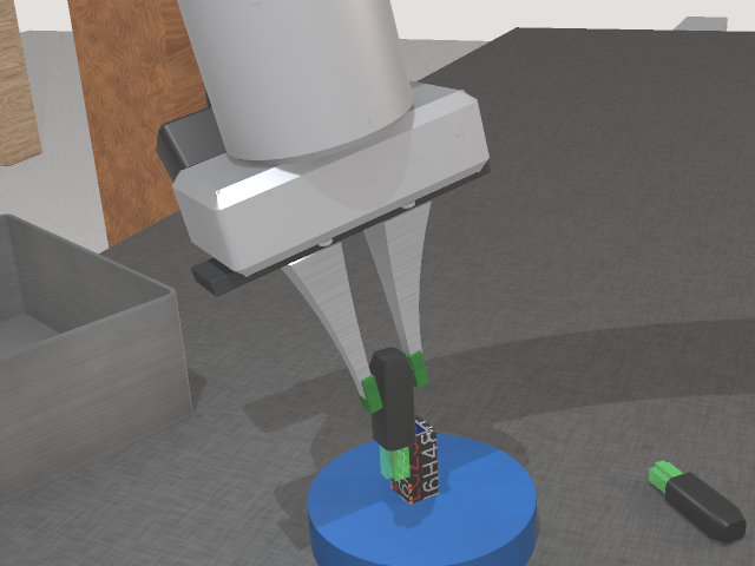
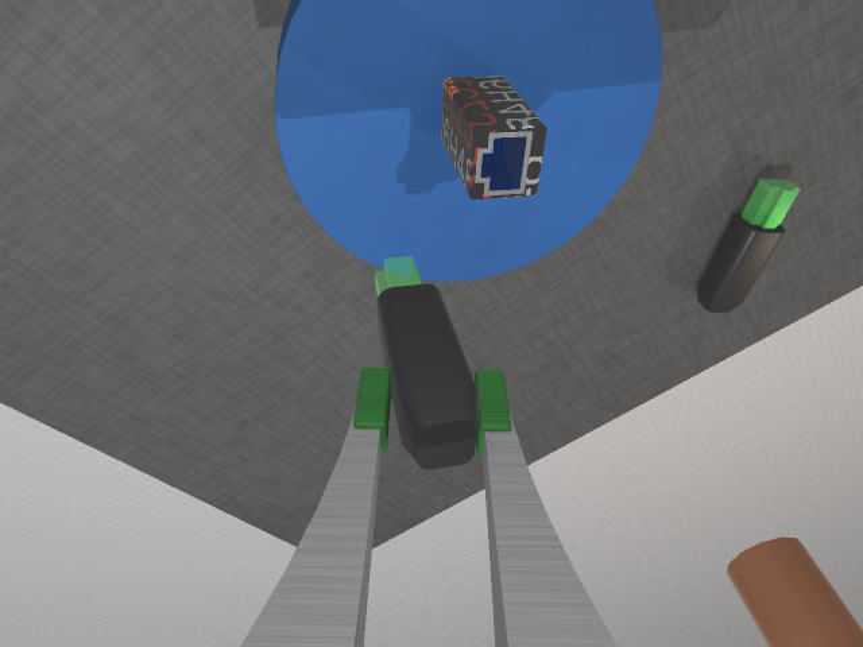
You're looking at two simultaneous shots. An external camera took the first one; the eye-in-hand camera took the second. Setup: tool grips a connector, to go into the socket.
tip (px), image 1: [395, 473]
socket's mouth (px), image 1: [411, 427]
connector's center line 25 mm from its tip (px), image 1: [392, 418]
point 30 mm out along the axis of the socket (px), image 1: [409, 366]
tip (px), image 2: [398, 277]
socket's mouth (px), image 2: [507, 164]
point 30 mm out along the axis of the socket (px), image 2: [553, 236]
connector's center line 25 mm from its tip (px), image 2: [417, 342]
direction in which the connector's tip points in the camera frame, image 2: [-0.20, -0.60, 0.77]
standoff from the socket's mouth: 0.4 mm
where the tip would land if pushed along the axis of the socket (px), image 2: [397, 276]
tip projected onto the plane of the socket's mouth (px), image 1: [395, 474]
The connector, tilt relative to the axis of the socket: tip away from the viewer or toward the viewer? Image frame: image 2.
away
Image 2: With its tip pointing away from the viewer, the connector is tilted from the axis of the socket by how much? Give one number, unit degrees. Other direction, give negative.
2
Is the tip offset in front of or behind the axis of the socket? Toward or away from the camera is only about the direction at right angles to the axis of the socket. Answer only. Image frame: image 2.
behind
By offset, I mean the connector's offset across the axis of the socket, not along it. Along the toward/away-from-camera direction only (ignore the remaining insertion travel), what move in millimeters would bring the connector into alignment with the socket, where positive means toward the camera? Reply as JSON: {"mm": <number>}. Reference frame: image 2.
{"mm": 16.6}
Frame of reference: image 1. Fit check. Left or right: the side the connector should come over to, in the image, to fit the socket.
Right
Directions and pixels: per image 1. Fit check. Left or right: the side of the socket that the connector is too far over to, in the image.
Left
